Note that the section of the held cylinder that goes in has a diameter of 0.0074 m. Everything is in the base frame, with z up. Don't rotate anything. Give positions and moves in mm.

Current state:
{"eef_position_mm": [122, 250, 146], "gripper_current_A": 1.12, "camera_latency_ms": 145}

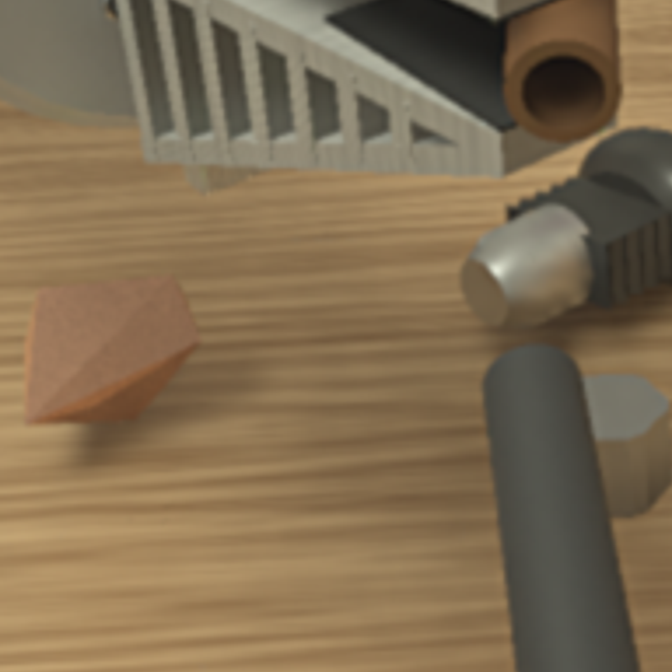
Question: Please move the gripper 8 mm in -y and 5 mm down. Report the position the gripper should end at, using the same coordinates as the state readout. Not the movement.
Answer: [122, 242, 141]
